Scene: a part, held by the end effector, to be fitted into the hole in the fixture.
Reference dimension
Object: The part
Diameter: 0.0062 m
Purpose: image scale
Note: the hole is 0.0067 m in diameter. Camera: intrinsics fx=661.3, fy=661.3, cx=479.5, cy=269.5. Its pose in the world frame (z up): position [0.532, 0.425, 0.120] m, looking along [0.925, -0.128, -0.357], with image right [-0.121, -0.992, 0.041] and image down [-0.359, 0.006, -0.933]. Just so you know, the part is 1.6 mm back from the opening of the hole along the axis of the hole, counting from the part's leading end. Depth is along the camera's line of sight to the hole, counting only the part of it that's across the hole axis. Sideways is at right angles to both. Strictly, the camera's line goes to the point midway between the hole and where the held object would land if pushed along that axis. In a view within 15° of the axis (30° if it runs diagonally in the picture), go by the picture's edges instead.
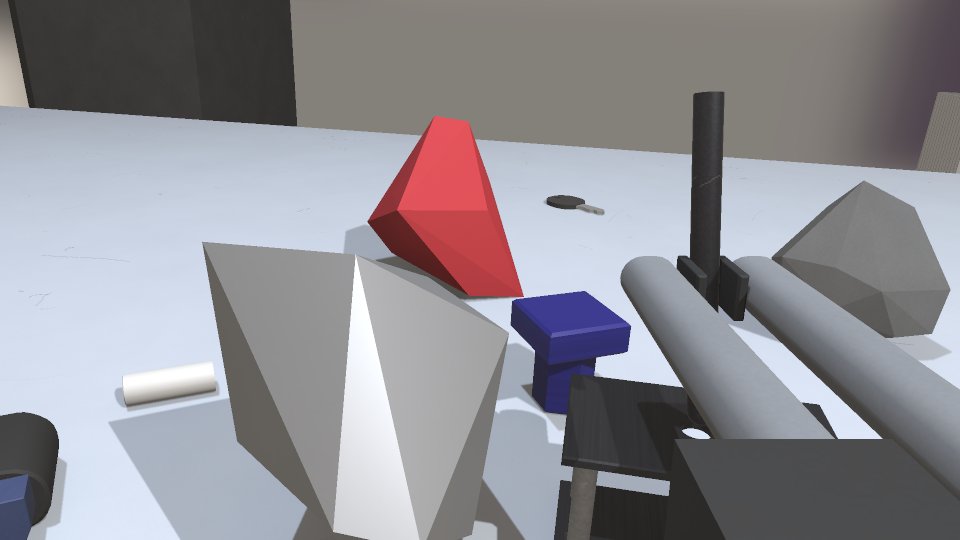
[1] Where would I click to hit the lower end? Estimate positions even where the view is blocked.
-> (700, 424)
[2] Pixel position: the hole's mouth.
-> (697, 429)
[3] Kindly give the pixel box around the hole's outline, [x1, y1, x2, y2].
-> [681, 420, 712, 437]
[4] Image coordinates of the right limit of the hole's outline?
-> (712, 432)
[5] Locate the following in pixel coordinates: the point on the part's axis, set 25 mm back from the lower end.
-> (703, 314)
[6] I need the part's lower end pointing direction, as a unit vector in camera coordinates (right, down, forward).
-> [0.02, 0.99, 0.15]
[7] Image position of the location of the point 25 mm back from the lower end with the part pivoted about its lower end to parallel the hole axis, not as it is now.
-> (719, 322)
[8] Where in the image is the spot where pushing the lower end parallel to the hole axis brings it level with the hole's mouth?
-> (699, 430)
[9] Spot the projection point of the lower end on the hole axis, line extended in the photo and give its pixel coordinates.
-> (698, 423)
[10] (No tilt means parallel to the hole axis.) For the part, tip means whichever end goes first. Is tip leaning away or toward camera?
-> toward
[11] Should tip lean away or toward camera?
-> away
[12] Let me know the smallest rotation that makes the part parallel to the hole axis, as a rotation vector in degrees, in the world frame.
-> [2, -13, 0]
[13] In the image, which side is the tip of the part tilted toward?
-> Right
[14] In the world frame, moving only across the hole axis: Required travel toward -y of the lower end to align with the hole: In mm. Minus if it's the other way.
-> -0.3
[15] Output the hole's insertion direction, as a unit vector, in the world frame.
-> [0.00, 0.00, -1.00]
